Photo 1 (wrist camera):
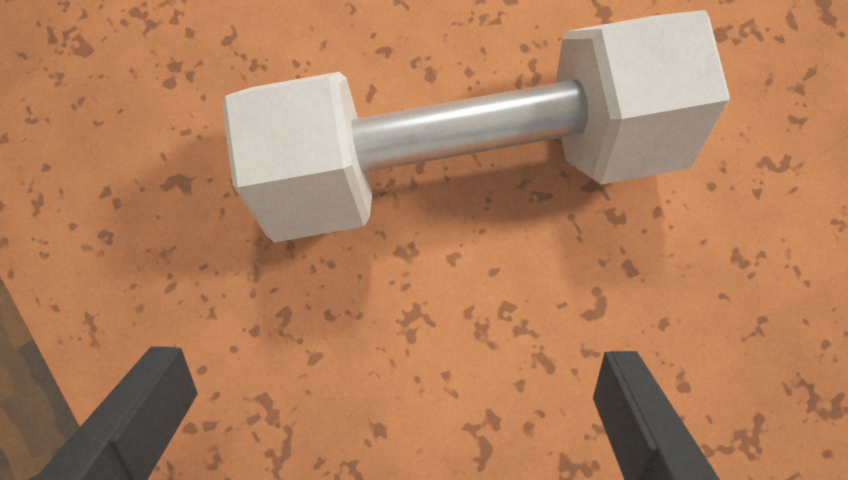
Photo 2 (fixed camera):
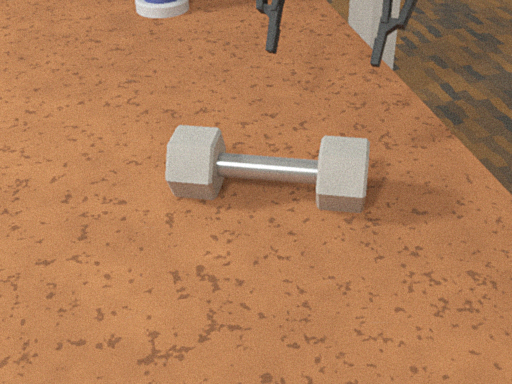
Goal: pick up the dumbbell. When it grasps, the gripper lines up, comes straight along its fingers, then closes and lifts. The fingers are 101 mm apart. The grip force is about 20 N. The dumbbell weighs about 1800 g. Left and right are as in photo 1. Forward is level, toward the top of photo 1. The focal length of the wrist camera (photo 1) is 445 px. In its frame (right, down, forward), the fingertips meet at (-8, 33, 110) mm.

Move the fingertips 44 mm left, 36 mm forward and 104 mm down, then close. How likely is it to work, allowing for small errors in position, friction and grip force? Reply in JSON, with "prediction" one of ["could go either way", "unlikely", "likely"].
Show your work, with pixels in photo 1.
Open fingertips: (221, 254) and (426, 255)
Their height above the table: 9 mm
Way in: clear.
Between the pads: nothing. They close 7 mm to the side of it.
Answer: {"prediction": "unlikely"}

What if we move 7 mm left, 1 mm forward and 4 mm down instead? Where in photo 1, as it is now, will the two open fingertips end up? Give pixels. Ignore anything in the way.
(172, 363) and (565, 367)

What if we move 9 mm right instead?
(226, 371) and (635, 375)

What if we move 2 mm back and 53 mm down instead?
(268, 349) and (544, 351)
